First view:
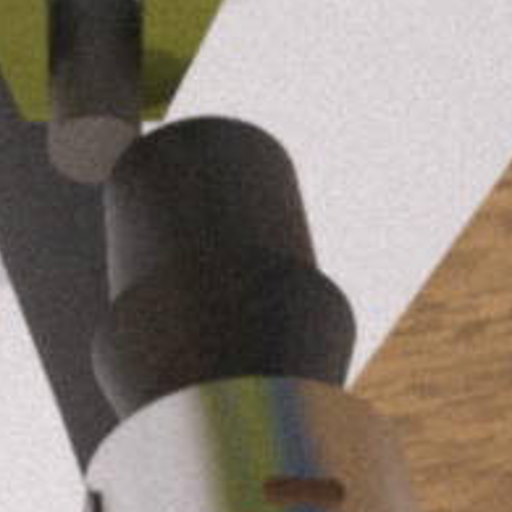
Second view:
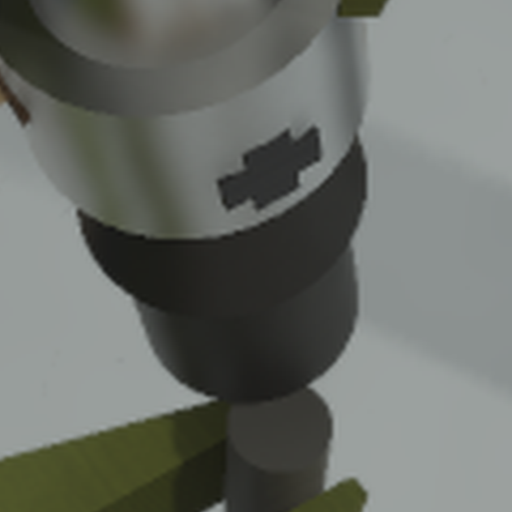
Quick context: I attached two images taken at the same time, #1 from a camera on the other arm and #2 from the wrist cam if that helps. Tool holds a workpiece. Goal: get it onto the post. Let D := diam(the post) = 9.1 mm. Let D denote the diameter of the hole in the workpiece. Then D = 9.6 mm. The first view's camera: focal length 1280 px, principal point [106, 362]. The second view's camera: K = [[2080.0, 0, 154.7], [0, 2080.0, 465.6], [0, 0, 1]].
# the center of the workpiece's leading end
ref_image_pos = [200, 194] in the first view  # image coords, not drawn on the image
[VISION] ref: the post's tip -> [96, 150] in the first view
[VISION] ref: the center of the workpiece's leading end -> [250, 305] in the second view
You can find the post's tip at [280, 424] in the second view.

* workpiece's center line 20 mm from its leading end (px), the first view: [222, 340]
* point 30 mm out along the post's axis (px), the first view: [99, 417]
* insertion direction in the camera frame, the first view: [-0.01, -0.82, 0.57]
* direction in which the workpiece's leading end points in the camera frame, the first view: [-0.04, -0.72, 0.69]
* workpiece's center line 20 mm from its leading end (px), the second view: [222, 193]
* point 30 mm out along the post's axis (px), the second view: [298, 237]
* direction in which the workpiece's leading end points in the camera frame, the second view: [0.15, 0.37, 0.92]
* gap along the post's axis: 1.6 mm
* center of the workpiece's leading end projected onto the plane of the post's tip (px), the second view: [250, 314]
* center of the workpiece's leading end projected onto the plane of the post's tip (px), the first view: [200, 181]
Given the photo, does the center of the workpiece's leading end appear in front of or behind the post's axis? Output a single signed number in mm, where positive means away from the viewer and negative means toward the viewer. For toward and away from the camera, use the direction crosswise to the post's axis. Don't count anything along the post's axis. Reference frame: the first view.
5.1
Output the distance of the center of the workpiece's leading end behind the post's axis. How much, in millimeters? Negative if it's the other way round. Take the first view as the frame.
5.1
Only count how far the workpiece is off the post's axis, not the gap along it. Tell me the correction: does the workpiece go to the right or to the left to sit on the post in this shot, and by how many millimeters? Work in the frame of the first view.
To the left, 9.9 millimeters
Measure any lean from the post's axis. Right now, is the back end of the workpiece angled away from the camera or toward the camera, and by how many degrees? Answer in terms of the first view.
Toward the camera, 9 degrees
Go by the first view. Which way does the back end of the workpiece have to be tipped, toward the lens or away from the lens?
Away from the lens
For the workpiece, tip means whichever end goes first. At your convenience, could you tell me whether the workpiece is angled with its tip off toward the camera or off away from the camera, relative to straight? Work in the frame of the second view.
Away
